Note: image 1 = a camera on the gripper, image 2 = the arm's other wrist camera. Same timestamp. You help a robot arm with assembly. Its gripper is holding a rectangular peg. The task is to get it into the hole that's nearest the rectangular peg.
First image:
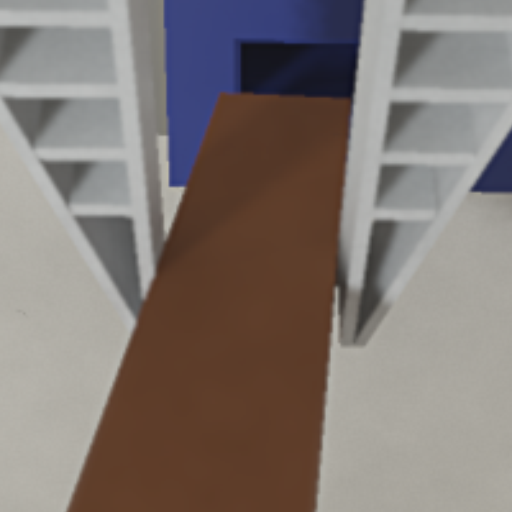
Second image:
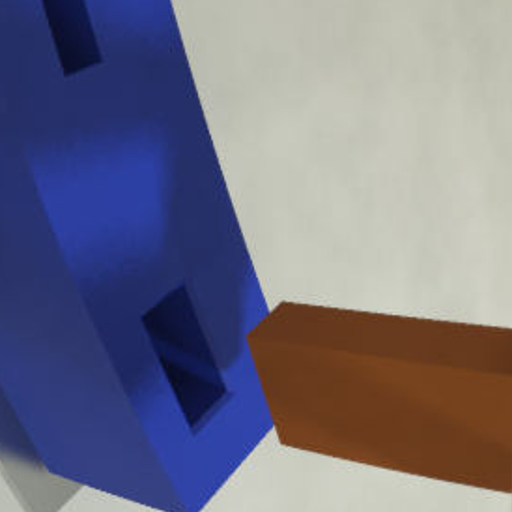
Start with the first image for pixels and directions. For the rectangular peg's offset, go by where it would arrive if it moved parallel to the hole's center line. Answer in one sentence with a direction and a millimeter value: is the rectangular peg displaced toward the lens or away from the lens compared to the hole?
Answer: It is displaced 2.3 mm away from the lens.
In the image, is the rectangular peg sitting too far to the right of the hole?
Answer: No
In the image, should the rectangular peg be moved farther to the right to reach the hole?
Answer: Yes
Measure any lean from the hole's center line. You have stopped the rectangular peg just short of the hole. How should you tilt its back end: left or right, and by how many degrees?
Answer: Right, 5°
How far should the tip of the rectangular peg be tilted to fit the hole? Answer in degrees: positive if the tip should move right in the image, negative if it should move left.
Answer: -5°
